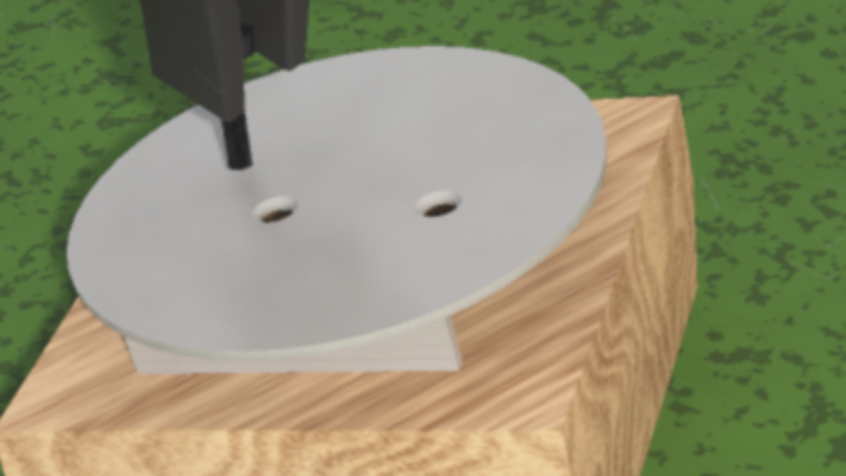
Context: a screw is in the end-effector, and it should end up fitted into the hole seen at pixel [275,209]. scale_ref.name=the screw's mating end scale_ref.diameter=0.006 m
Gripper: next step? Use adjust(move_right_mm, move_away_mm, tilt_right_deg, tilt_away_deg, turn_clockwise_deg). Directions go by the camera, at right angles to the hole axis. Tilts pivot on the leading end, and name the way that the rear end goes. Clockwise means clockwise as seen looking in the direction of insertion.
adjust(4.5, -18.9, -8, -8, 0)
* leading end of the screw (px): (240, 165)
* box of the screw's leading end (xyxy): [227, 161, 253, 170]
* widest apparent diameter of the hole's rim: 34 px
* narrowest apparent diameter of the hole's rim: 17 px
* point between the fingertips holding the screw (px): (229, 65)
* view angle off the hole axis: 60°
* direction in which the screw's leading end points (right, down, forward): [0.09, 0.88, 0.47]
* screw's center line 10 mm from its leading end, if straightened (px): (228, 127)
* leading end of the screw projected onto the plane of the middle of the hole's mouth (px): (243, 174)
